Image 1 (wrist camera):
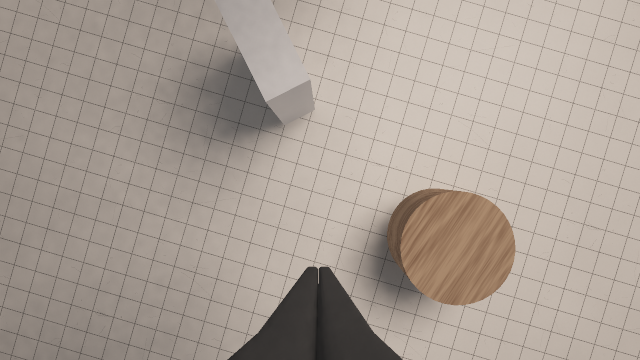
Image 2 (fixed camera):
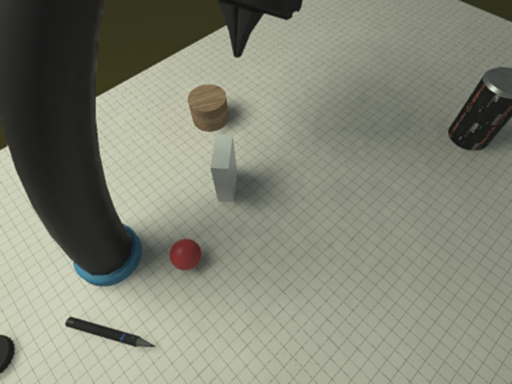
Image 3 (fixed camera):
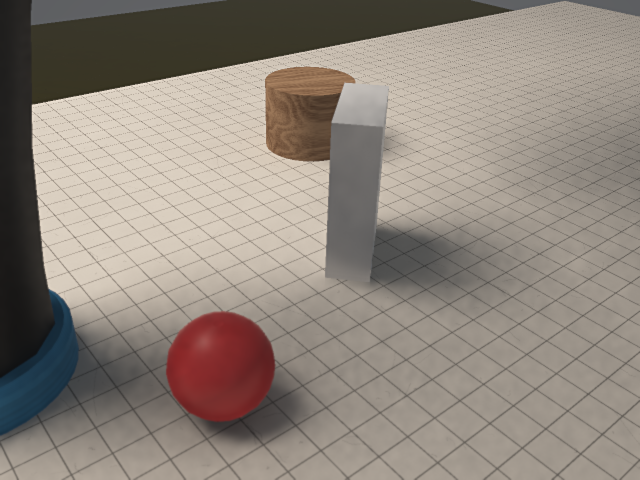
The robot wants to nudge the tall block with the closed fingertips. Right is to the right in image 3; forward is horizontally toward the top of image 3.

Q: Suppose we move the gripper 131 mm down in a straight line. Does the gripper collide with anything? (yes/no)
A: no
